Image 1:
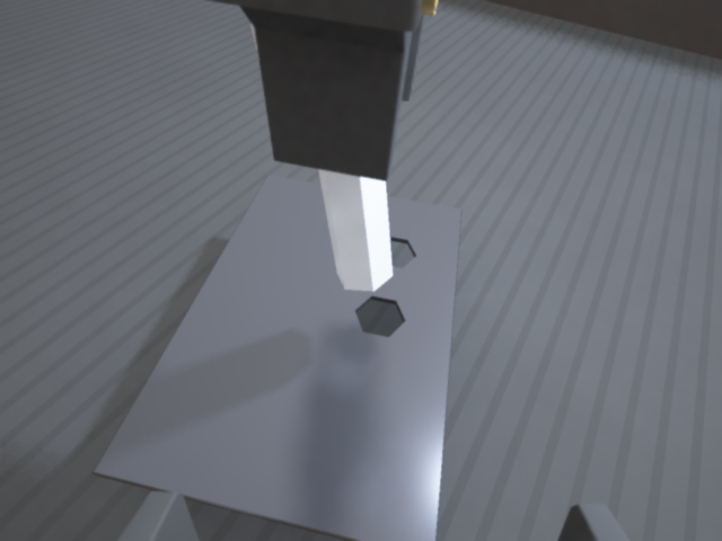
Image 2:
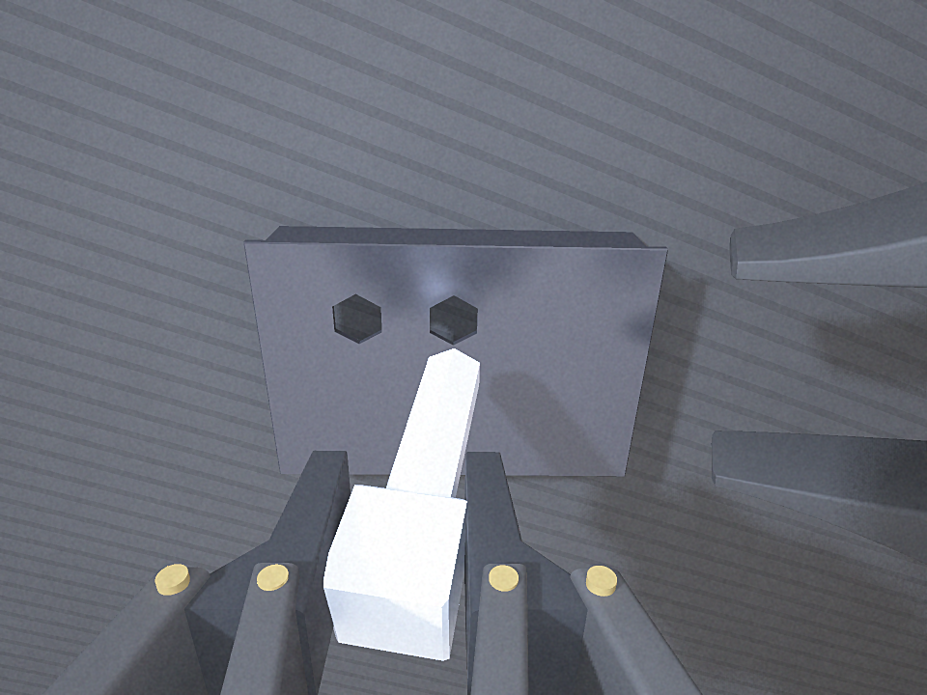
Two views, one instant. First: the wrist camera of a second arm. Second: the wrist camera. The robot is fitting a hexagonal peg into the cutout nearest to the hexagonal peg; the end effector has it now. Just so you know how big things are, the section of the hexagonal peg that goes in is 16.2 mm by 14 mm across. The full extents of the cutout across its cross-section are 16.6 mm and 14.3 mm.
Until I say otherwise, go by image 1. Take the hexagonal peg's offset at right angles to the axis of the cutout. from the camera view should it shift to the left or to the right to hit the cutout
to the right
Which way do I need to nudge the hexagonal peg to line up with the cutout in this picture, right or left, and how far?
Right, 6.3 mm
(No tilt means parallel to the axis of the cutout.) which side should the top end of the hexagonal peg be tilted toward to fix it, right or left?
right
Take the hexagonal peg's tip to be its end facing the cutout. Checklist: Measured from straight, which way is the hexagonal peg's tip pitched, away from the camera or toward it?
The tip is pitched 11° toward the camera.
